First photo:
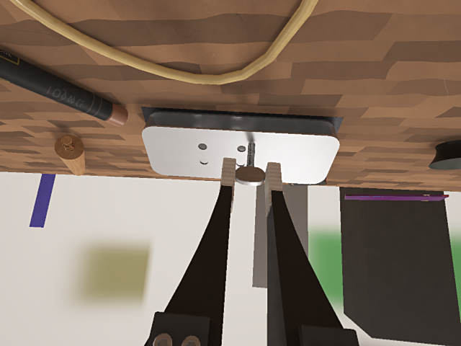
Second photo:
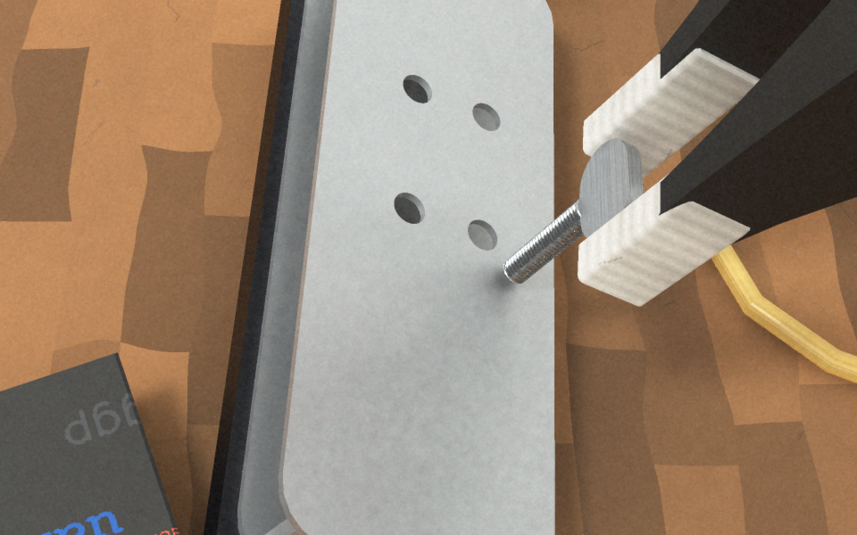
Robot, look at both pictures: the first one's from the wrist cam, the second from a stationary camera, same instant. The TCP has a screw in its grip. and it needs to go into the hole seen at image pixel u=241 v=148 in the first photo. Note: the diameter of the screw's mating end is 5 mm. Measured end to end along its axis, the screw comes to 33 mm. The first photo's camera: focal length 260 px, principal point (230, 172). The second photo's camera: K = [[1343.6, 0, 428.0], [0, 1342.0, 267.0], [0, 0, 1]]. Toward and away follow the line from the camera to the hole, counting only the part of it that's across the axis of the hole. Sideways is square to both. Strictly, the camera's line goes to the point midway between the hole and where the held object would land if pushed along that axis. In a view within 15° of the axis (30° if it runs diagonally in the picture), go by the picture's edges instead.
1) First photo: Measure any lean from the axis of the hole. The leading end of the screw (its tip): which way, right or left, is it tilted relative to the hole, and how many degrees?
Right, 2°
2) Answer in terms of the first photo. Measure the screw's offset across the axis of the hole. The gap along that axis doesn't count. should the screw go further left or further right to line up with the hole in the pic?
further left
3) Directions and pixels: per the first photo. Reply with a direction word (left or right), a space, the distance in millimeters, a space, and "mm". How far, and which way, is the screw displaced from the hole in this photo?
right 6.6 mm
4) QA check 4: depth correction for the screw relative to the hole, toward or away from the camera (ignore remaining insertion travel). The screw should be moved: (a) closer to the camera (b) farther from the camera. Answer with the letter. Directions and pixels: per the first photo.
b
